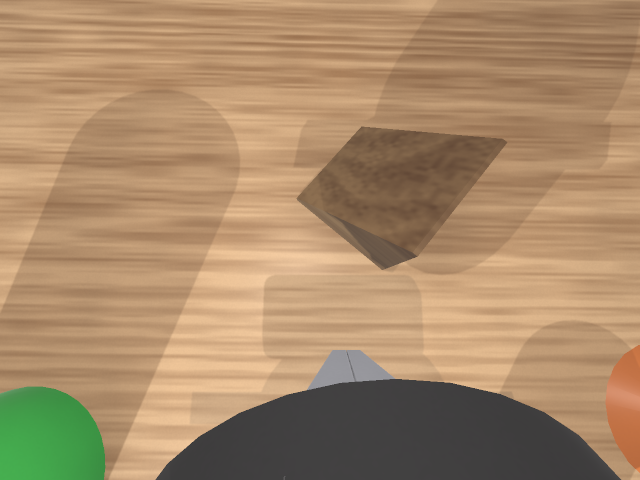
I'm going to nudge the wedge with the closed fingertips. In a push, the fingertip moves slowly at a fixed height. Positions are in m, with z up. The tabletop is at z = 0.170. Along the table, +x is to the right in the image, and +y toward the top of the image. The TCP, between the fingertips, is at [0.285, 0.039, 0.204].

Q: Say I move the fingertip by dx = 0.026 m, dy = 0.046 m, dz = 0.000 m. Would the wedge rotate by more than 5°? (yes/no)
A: yes
